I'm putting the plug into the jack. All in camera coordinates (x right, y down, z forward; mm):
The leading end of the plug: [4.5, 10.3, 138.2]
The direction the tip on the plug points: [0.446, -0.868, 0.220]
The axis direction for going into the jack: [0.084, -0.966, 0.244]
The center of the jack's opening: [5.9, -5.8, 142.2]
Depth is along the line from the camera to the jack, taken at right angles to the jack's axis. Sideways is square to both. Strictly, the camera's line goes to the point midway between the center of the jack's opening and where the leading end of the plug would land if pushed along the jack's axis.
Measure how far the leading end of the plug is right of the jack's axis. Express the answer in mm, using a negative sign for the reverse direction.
0.0

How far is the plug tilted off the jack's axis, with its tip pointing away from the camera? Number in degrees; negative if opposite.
0

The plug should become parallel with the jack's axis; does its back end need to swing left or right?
right
